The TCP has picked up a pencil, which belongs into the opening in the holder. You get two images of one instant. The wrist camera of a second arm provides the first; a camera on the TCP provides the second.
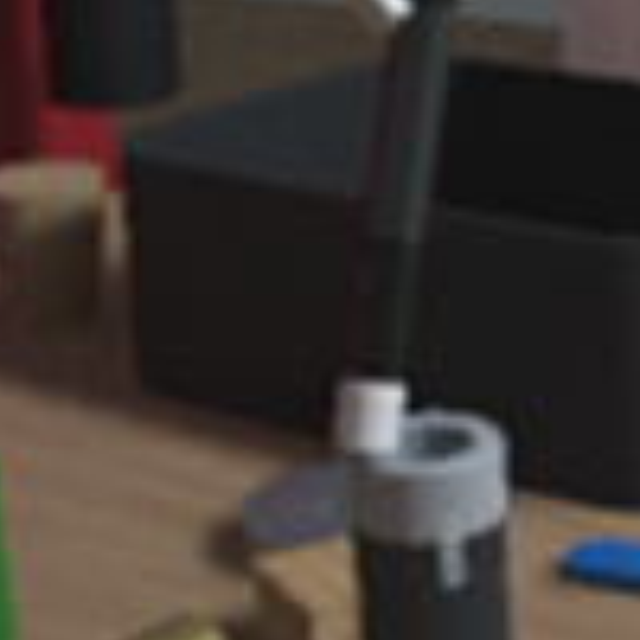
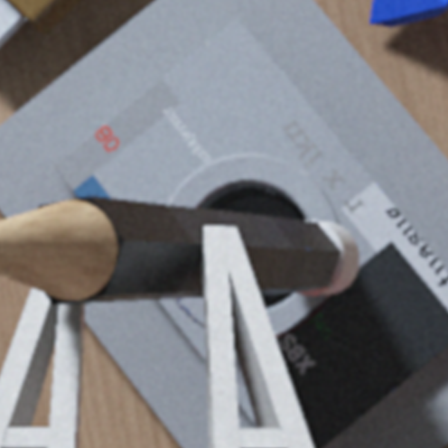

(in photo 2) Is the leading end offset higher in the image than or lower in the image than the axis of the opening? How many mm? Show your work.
Leading end at (326, 258), opening at (249, 246)
Gap along the axis ≈ 1.0 mm
Pushed straight in, it lands at (326, 258)
Its miss has a component of 12.6 px toward the bottom of the picture
Scale that way ≈ 8.02 px/mm
Offset = 12.6 / 8.02 = 1.6 mm
=> 1.6 mm lower

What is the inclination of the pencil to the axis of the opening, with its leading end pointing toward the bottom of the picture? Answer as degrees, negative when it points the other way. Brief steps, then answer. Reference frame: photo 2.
Leading end at (326, 258)
50 mm back along its center line: (200, 254)
If it were straight, that would be at (332, 247)
The difference has a component of 5.8 px toward the bottom of the picture
At about 10.61 px/mm, that's 5.8 / 10.61 = 0.5 mm
Its back end leans asin(0.5 / 50) = 1° that way, so its leading end points toward the top of the picture
=> -1

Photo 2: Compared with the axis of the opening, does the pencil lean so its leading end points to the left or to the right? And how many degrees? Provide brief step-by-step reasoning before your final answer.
Leading end at (326, 258)
50 mm back along its center line: (200, 254)
If it were straight, that would be at (332, 247)
The difference has a component of 132.5 px to the left
At about 10.54 px/mm, that's 132.5 / 10.54 = 12.6 mm
Its back end leans asin(12.6 / 50) = 15° that way, so its leading end points to the right
=> 15 deg right
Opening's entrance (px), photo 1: (421, 441)
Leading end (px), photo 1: (364, 450)
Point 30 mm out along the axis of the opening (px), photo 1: (410, 243)
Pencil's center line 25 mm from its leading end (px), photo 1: (386, 278)
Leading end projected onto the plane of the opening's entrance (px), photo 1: (365, 457)

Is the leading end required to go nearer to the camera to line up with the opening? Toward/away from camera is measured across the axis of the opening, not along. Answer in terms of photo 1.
No

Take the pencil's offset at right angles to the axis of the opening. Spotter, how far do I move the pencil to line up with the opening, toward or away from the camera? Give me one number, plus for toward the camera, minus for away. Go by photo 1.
-5.0 mm
